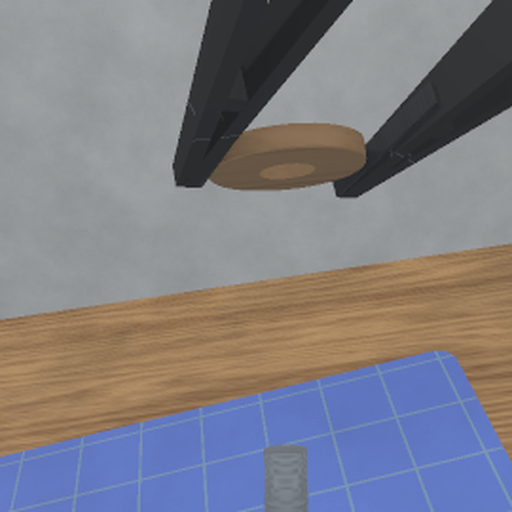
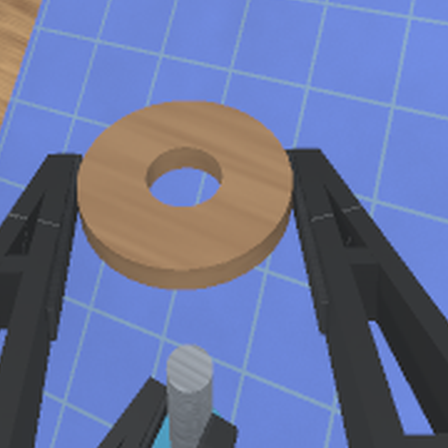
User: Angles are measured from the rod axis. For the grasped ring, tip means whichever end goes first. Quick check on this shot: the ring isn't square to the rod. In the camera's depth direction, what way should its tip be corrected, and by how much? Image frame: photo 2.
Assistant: Away from the camera, 6.5°
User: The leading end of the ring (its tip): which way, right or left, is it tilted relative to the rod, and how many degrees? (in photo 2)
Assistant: Right, 1.8°
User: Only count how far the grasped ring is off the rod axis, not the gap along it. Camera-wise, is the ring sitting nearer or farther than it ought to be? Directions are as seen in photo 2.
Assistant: nearer
